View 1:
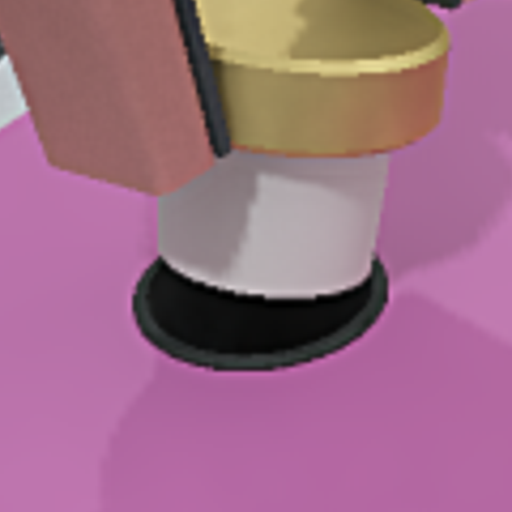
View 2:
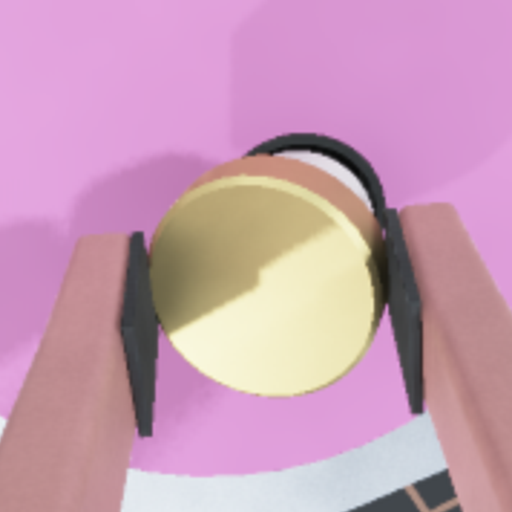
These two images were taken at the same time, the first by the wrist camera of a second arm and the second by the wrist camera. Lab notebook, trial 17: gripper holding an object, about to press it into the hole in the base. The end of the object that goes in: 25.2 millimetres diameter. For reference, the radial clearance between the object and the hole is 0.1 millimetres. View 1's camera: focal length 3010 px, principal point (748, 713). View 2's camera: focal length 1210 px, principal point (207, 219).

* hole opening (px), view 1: (260, 288)
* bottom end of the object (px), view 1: (265, 254)
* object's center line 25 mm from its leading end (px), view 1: (283, 35)
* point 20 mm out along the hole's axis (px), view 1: (238, 133)
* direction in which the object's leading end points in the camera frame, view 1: [-0.16, 0.86, 0.48]
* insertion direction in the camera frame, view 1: [0.01, 0.73, 0.68]
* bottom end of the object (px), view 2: (302, 219)
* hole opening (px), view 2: (301, 216)
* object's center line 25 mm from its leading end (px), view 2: (263, 284)
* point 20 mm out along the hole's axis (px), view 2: (309, 264)
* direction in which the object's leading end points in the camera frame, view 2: [0.30, -0.38, 0.88]
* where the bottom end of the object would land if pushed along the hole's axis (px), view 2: (301, 207)
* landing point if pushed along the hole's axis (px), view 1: (270, 292)
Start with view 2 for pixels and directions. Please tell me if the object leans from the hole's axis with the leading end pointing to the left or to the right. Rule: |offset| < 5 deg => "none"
right
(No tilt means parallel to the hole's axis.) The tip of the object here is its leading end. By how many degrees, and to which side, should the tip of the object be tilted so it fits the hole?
16° to the left
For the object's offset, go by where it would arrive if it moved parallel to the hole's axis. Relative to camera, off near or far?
Near
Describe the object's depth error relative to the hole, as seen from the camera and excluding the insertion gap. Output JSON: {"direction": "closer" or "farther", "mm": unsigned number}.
{"direction": "closer", "mm": 1.5}
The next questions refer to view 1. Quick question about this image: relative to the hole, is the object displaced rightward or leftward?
It's displaced rightward.
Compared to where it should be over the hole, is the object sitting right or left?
right
